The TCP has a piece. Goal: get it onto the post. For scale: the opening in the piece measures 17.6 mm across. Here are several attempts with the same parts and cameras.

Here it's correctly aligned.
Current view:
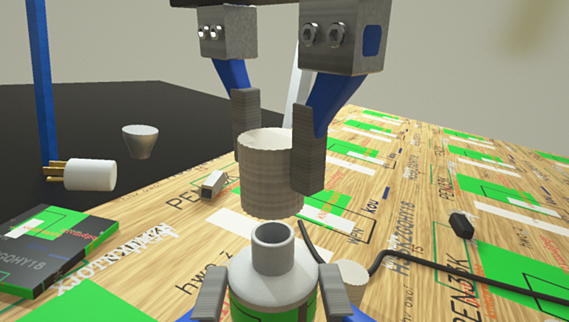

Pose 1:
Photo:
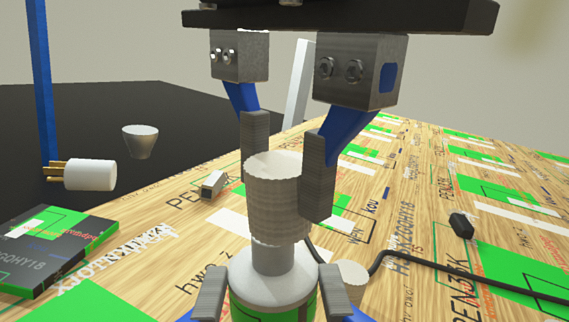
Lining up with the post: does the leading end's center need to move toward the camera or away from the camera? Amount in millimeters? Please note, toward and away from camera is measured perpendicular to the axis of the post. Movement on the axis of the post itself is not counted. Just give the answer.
Away, 3 mm
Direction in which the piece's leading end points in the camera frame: [0.03, 0.91, 0.42]
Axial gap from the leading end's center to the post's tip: 6 mm

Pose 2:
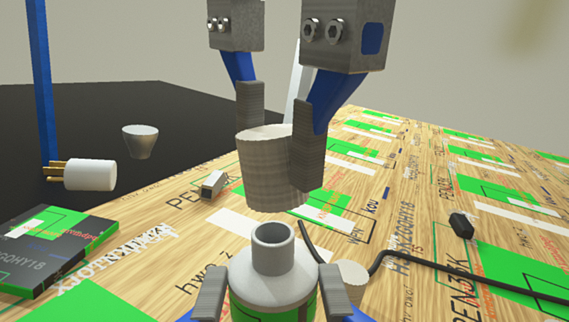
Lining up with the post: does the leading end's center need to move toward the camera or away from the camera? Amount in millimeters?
0 mm
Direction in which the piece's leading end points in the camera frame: [0.12, 0.94, 0.31]
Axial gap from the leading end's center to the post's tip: 15 mm

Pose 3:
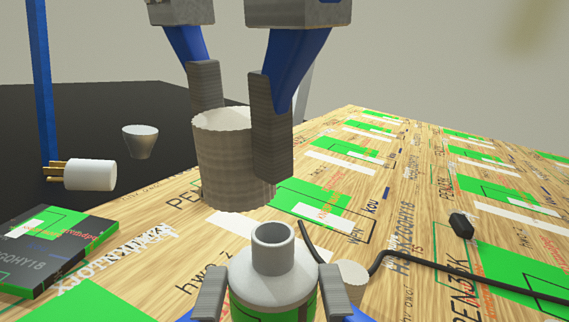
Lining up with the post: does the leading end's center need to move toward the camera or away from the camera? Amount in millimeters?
Away, 10 mm
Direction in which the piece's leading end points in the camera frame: [0.03, 0.90, 0.43]
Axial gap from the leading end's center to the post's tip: 24 mm

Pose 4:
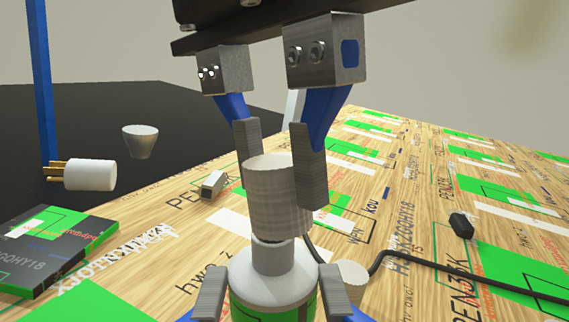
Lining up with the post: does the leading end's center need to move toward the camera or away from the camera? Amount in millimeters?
Away, 2 mm
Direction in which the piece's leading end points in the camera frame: [0.11, 0.96, 0.26]
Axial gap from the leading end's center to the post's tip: 5 mm

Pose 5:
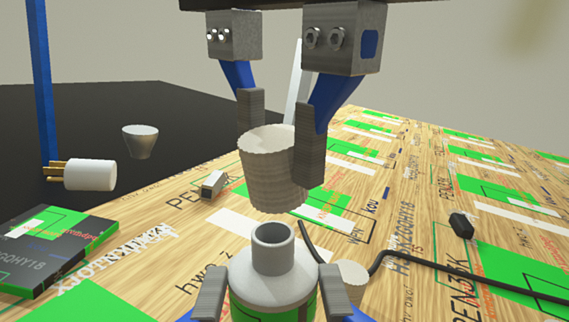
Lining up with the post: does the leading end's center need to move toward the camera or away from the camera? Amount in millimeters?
Toward, 8 mm
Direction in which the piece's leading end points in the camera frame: [0.13, 0.86, 0.50]
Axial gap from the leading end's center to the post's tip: 12 mm
